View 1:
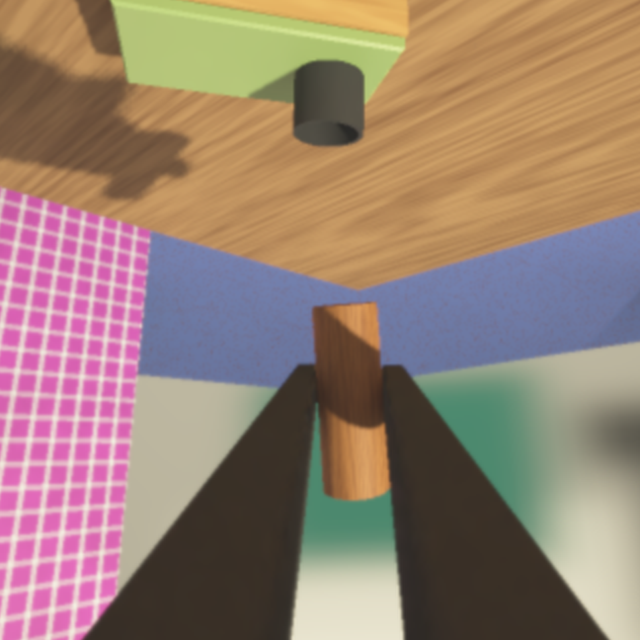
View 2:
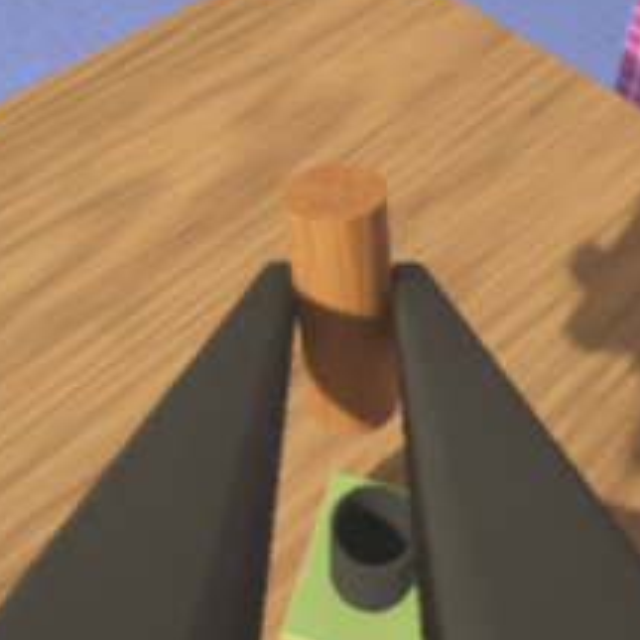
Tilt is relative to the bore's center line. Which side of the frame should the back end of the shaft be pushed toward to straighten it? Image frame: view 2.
Right
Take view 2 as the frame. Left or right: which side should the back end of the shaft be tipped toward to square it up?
Right
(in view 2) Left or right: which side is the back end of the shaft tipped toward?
Left
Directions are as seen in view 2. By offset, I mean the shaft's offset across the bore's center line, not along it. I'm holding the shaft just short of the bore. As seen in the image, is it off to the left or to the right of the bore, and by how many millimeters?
To the left, 5 mm
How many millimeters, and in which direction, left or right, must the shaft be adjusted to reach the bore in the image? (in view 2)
5 mm, right
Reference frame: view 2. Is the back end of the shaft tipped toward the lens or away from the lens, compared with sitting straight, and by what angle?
Away from the lens, 8°
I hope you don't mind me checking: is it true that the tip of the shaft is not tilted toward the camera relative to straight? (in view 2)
No
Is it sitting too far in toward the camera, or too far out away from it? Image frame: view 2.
Too far in toward the camera
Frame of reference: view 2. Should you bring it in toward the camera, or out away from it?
Out away from it
